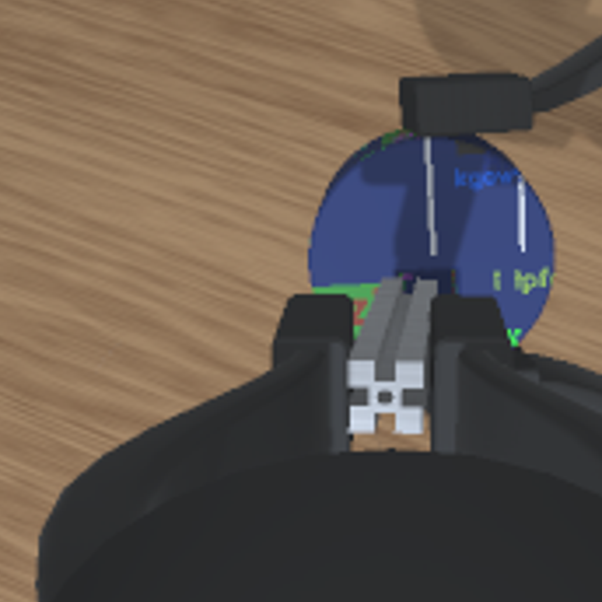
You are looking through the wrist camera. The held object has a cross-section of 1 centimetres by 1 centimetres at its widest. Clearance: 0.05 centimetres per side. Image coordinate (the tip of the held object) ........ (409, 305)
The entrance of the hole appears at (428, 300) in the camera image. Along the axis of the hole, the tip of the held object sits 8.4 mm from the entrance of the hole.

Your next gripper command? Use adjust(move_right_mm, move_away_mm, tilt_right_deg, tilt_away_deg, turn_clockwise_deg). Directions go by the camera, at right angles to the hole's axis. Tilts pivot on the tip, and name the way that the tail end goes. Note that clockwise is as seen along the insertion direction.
adjust(3.6, 1.8, 4, 4, -3)
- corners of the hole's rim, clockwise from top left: (398, 274), (456, 271), (458, 326), (401, 330)
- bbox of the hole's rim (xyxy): [398, 271, 458, 330]
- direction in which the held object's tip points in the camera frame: [0.08, -0.25, 0.96]
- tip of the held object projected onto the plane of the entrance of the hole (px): (408, 293)
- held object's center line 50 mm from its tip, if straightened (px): (415, 408)
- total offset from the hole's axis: 4.0 mm
